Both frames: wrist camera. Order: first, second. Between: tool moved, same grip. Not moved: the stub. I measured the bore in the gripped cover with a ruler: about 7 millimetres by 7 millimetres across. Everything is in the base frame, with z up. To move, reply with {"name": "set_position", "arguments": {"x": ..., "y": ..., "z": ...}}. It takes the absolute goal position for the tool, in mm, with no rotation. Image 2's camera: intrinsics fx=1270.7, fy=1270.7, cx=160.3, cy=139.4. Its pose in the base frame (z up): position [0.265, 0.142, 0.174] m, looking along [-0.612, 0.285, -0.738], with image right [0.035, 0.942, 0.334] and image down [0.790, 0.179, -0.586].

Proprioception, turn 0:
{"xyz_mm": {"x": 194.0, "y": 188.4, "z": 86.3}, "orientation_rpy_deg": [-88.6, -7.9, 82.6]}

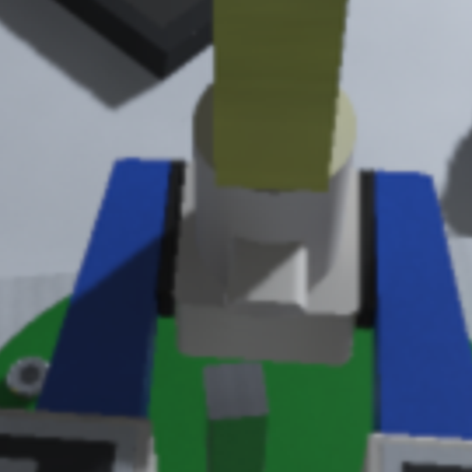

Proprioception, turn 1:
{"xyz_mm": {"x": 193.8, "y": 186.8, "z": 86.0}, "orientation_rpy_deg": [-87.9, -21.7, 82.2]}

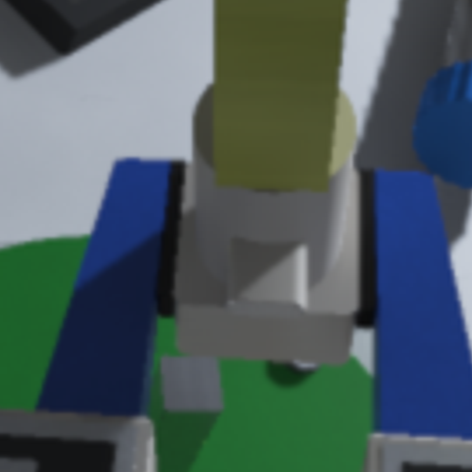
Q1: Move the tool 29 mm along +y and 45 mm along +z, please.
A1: {"name": "set_position", "arguments": {"x": 193.8, "y": 215.8, "z": 131.0}}
